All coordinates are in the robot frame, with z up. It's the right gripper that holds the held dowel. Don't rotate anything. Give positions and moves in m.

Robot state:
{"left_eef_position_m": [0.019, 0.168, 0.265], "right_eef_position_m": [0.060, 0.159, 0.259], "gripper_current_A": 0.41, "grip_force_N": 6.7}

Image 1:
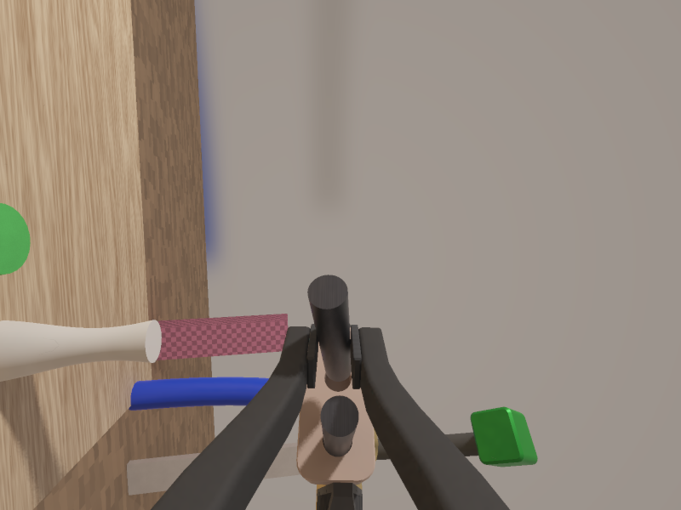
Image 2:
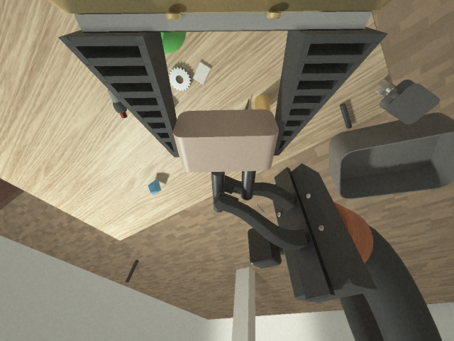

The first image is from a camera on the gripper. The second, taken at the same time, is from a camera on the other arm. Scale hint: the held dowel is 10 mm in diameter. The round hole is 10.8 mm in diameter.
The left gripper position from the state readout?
[0.019, 0.168, 0.265]
